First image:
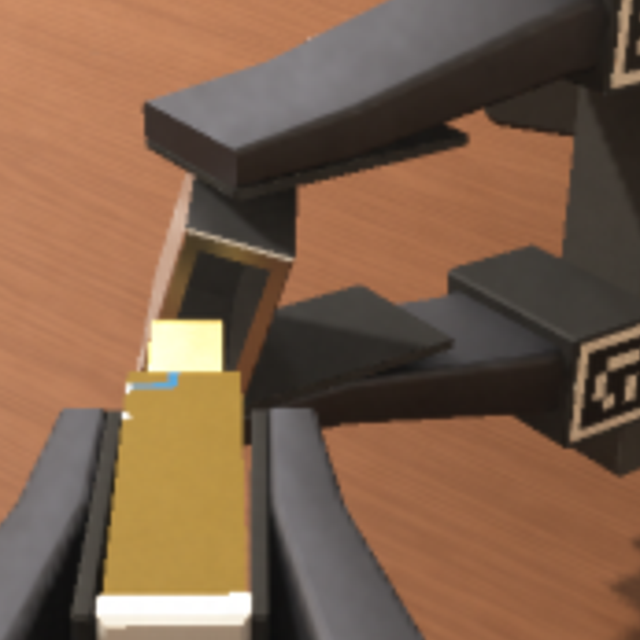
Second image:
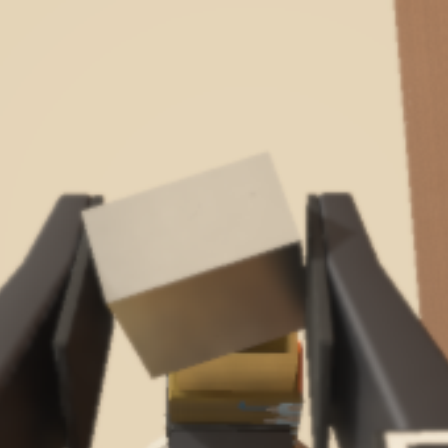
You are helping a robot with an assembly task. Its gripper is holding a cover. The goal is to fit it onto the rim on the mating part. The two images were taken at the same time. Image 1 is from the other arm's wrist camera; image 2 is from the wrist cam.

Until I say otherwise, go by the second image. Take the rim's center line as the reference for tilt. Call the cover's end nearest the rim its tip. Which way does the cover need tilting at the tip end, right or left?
Left

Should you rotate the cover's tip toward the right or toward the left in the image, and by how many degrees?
Toward the left, 7°

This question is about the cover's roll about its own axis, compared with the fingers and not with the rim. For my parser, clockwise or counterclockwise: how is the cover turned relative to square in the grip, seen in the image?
counterclockwise

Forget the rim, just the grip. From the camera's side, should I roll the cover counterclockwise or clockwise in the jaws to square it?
clockwise

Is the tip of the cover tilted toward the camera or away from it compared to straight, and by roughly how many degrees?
Away from the camera, 4°

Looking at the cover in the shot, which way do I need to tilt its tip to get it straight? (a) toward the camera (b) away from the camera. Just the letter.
a

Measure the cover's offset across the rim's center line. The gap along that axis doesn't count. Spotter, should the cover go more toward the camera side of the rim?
No

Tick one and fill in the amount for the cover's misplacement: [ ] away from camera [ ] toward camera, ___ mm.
Toward camera, 2.3 mm

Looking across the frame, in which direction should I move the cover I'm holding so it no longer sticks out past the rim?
To the right.

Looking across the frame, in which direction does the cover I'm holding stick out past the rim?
To the left.

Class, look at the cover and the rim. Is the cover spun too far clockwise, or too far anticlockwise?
anticlockwise

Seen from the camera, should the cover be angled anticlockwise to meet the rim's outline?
No
